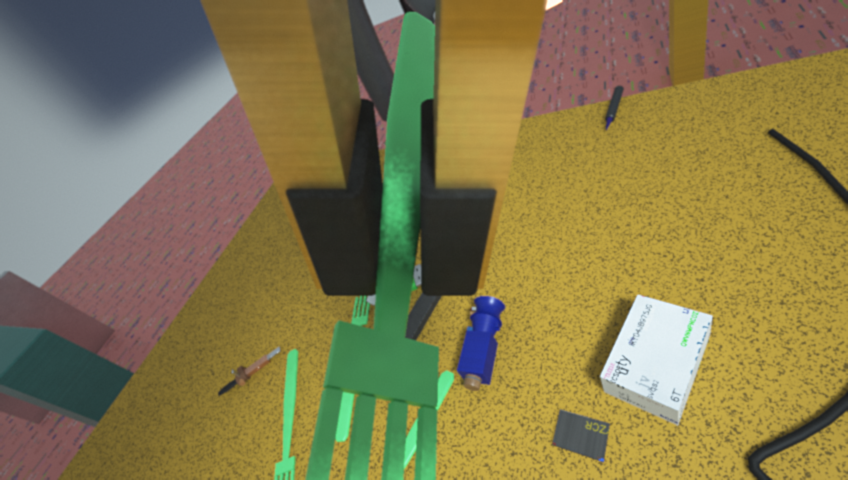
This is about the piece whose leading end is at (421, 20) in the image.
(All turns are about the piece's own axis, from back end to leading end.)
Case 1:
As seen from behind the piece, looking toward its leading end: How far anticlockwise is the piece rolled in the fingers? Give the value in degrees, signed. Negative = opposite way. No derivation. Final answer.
-30
